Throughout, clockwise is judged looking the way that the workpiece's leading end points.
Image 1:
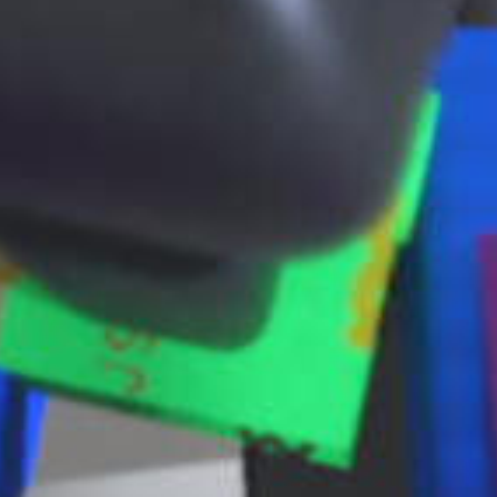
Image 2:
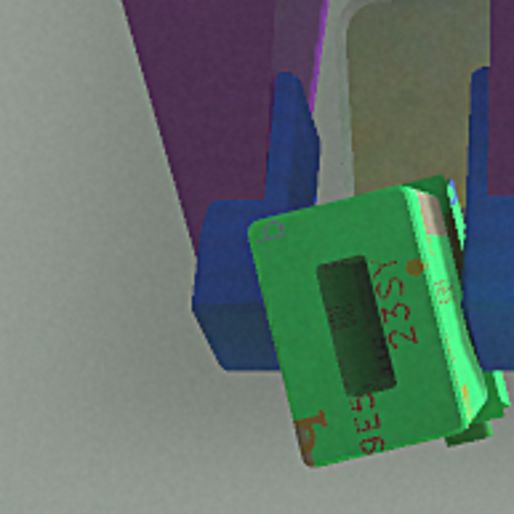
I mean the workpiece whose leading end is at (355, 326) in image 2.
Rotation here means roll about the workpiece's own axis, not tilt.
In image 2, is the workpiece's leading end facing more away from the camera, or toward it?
toward
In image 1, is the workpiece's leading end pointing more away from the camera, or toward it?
away
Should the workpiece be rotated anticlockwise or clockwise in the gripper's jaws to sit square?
anticlockwise
